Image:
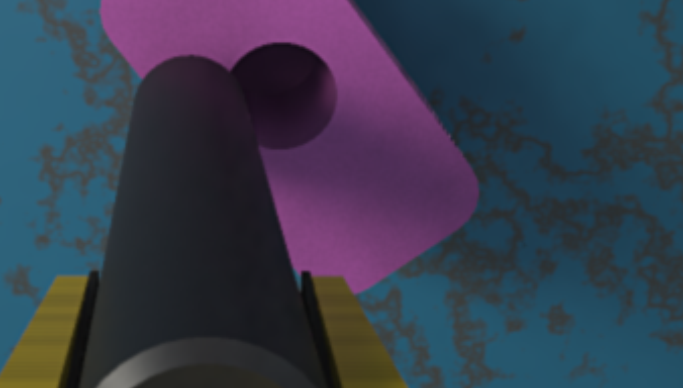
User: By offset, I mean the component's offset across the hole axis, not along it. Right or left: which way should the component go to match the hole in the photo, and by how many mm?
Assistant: Right, 15 mm

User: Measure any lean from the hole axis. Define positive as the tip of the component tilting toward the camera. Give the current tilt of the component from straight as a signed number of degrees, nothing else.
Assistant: -6

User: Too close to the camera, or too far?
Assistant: Too close.

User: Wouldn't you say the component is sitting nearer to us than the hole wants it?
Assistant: Yes

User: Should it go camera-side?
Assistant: No.

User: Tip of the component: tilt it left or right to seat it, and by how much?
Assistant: Right by 2°

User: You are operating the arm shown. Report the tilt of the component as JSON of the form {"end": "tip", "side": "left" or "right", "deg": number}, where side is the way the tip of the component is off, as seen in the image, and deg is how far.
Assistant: {"end": "tip", "side": "left", "deg": 2}
